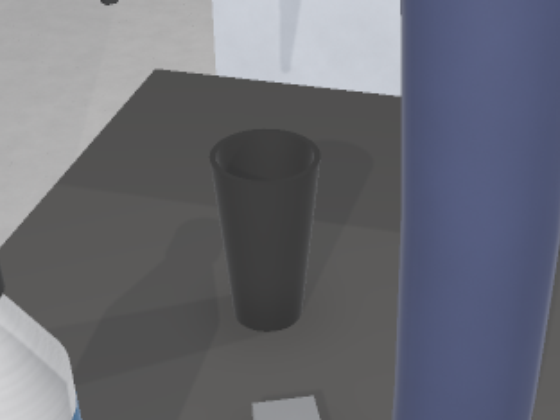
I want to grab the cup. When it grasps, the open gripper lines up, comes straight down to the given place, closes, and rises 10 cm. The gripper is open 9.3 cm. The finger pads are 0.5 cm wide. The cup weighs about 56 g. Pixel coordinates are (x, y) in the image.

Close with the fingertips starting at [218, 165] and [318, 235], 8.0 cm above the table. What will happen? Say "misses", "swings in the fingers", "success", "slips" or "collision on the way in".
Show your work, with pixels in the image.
Way in: clear.
The fingers overlap it by 2.7 cm from their tips.
Width at the pads: 5.9 cm
Once gripped, the pads press on it head-on.
Weight: about 56 g
Center of mass: [266, 238], 0.1 cm horizontally from the middle of where it's gripped
The pads can hold that.
Answer: success
